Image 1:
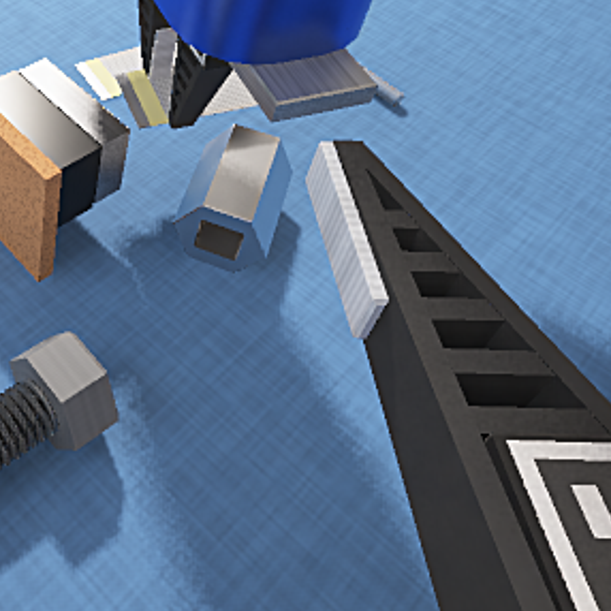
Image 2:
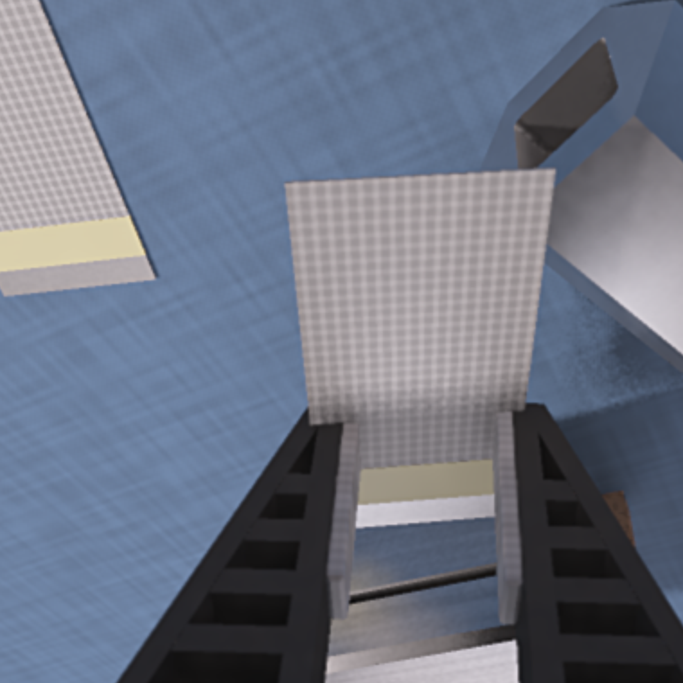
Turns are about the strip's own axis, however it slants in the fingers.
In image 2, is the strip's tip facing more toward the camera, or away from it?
away
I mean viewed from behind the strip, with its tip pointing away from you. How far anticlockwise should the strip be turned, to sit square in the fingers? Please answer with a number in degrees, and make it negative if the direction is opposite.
-8
